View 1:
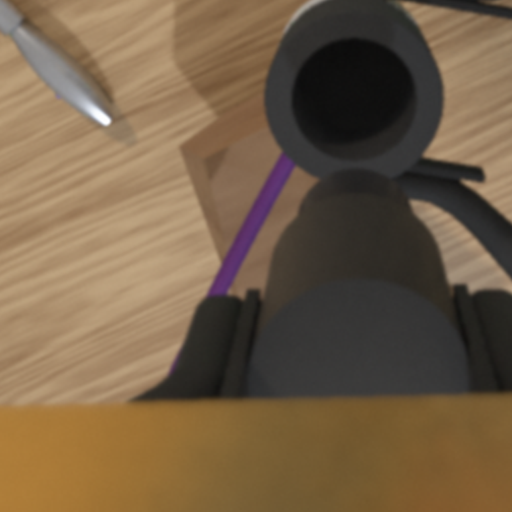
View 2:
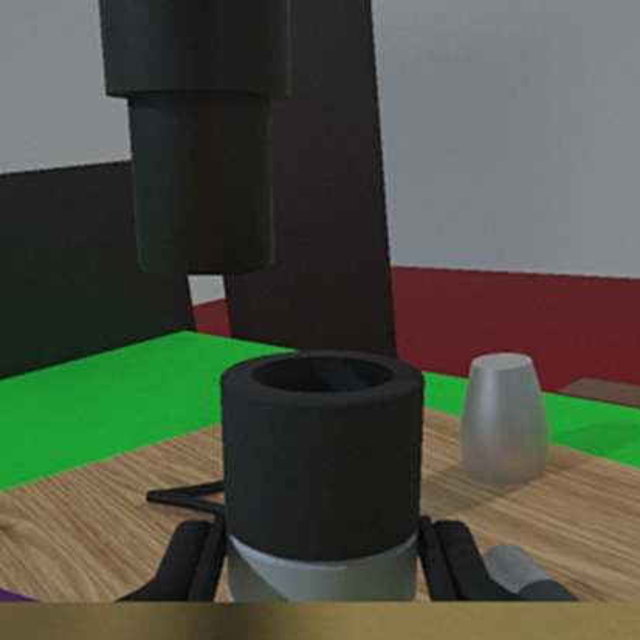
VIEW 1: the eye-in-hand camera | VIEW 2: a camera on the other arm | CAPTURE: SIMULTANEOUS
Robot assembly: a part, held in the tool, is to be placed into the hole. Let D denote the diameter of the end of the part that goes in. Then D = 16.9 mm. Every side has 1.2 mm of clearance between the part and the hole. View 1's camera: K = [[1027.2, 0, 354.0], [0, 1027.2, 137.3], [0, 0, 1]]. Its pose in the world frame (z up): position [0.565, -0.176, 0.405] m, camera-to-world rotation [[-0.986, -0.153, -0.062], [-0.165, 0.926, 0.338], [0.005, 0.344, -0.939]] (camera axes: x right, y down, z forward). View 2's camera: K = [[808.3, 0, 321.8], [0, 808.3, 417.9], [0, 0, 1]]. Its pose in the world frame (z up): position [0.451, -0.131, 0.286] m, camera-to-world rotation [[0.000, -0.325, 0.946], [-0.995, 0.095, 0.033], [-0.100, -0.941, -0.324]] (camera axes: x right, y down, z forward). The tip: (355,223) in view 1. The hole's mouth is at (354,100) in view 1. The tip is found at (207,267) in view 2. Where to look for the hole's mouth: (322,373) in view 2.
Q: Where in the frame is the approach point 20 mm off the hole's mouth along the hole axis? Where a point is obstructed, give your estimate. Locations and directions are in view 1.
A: (355,132)

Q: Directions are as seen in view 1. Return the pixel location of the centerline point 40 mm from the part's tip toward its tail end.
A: (358,349)

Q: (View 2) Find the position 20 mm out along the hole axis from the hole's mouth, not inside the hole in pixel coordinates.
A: (322,221)

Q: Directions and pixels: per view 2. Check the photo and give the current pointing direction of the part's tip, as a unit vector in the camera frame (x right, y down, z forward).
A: [0.00, 0.95, 0.31]

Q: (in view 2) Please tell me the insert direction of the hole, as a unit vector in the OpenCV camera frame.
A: [0.00, 0.95, 0.31]

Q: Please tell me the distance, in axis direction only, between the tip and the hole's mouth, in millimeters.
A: 14.5 mm

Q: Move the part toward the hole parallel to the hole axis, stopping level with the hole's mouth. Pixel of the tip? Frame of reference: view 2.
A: (211,378)

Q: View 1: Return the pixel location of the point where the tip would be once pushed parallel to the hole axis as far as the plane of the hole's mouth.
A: (354,193)

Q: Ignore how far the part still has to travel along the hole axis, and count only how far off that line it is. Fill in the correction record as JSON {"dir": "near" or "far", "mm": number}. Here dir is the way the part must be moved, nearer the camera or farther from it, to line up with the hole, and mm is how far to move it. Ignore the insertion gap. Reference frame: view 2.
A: {"dir": "far", "mm": 1.5}

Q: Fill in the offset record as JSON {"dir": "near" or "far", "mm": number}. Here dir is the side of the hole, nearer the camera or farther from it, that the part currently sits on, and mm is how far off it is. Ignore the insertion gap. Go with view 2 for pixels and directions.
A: {"dir": "near", "mm": 1.5}

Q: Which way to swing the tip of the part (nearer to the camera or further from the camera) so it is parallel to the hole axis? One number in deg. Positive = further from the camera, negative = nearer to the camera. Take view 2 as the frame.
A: 0

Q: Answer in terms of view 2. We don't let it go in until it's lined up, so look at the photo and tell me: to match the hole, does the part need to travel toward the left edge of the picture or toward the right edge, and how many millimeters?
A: Toward the right edge, 14.7 mm

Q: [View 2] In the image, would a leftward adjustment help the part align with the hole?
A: No
